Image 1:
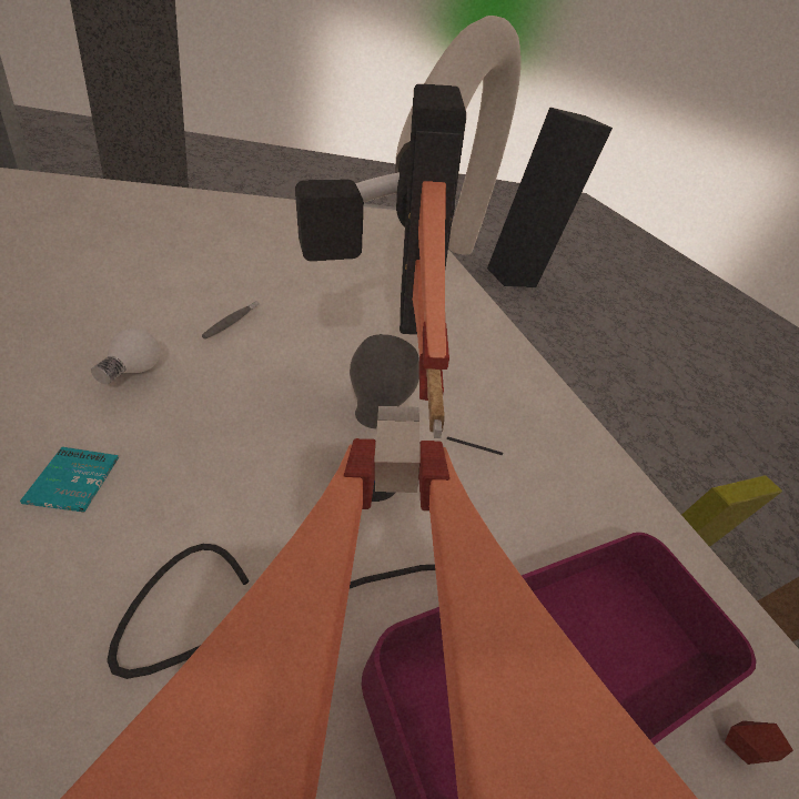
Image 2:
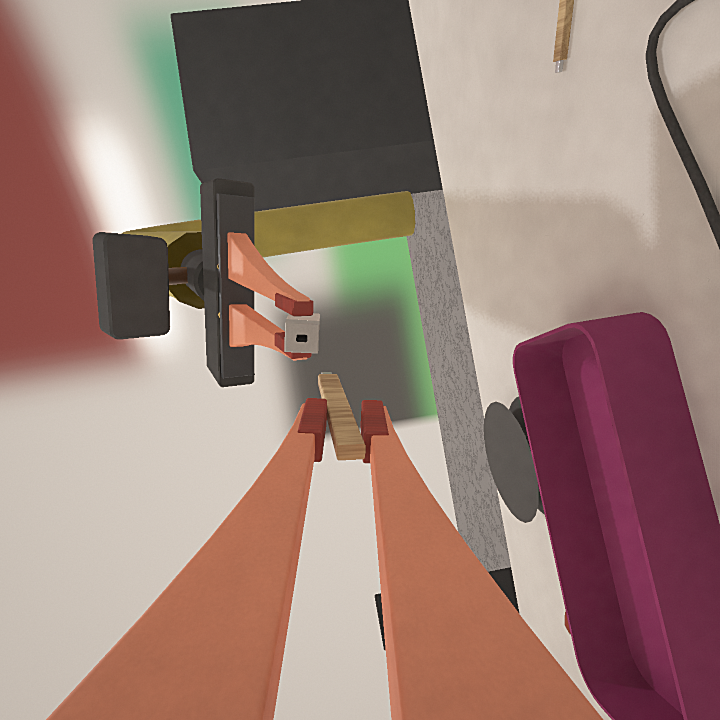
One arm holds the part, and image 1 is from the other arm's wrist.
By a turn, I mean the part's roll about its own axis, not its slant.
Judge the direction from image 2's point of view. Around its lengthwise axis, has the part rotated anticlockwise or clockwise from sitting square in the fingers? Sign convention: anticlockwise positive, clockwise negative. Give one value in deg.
-1
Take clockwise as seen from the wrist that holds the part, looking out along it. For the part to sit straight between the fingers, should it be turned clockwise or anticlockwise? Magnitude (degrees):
1° anticlockwise
